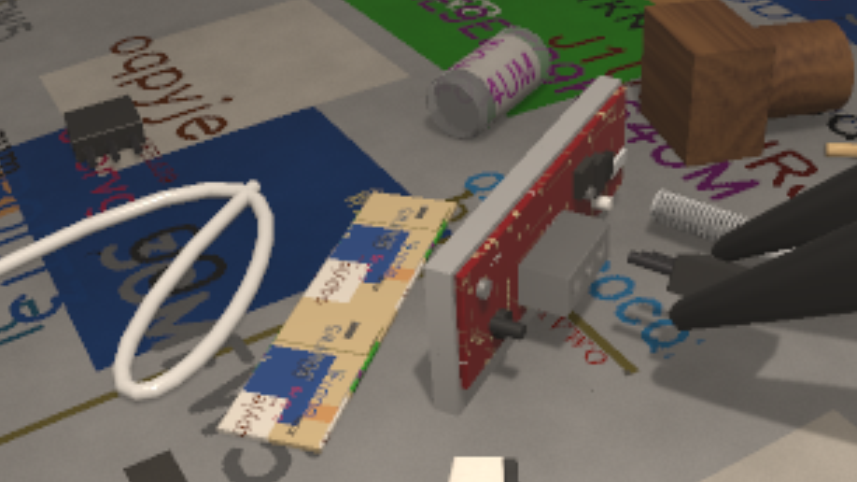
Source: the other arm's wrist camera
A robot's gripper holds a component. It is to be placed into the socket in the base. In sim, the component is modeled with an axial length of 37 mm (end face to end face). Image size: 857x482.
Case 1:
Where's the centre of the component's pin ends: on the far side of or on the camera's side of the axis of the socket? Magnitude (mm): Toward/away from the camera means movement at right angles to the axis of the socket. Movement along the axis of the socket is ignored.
Unclear from this view: probably between 11.0 mm to the camera's side and 0.0 mm. I'd look again from closer, or from another side.

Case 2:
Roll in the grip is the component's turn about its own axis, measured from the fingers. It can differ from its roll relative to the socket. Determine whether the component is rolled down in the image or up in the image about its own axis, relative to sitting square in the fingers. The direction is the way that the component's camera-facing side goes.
Up

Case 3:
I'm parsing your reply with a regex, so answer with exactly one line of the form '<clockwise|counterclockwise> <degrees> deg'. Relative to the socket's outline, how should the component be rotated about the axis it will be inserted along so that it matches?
counterclockwise 32 deg

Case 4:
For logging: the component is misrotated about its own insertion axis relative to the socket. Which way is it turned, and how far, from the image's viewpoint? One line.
clockwise 32 degrees

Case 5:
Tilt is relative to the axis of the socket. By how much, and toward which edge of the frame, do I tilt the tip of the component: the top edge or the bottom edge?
3° toward the bottom edge

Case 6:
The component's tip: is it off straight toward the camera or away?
Away, by 4°.

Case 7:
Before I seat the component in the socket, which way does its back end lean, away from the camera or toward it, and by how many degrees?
Toward the camera, by 4 degrees.
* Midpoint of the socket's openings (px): x=589, y=268
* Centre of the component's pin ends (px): x=641, y=256
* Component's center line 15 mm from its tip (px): x=698, y=275
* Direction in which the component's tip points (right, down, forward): [-0.87, -0.32, 0.38]
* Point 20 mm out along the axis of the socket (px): x=665, y=288
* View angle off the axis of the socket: 73 degrees
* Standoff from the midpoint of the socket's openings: 12.6 mm
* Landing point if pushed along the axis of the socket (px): x=593, y=244
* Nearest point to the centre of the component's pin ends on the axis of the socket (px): x=637, y=281
